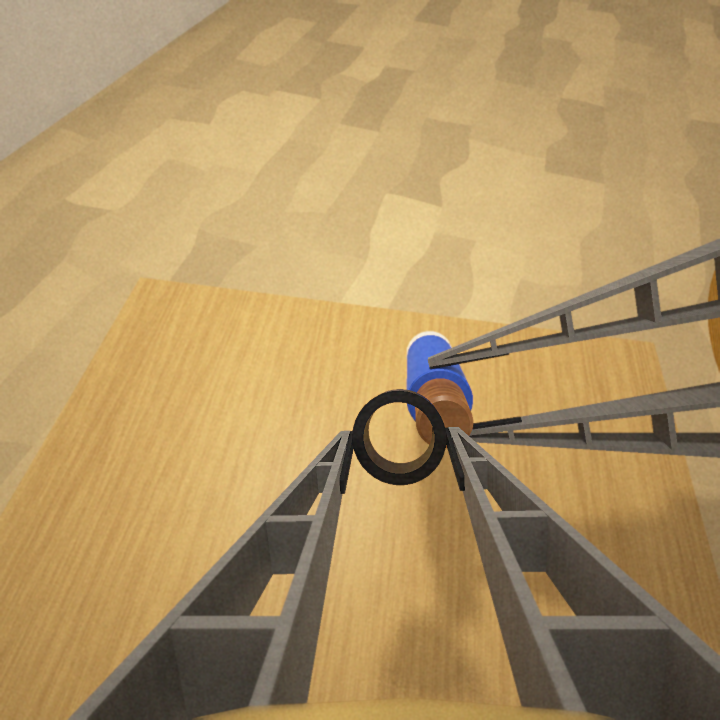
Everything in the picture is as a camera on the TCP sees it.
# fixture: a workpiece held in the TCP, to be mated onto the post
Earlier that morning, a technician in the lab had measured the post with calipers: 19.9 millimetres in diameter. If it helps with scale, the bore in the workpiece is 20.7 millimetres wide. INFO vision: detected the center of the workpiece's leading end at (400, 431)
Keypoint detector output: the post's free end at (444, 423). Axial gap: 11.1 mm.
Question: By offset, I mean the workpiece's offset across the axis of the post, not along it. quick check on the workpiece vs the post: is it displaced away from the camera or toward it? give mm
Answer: toward the camera, 3 mm
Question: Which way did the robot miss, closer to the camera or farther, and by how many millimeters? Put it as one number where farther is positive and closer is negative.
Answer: -3 mm
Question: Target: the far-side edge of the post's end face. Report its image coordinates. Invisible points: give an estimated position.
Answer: (446, 446)
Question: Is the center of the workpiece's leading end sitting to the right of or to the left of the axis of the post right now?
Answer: left
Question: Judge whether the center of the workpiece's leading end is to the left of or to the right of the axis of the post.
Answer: left
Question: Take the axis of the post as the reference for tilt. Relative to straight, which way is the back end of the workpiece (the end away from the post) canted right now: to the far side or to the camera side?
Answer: Camera side
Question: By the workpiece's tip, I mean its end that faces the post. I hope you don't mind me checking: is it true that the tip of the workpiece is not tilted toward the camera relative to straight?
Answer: Yes
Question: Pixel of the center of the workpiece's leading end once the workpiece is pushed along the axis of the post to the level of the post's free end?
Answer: (400, 418)
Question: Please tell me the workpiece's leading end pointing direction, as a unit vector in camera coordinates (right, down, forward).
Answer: [0.12, 0.03, 0.99]
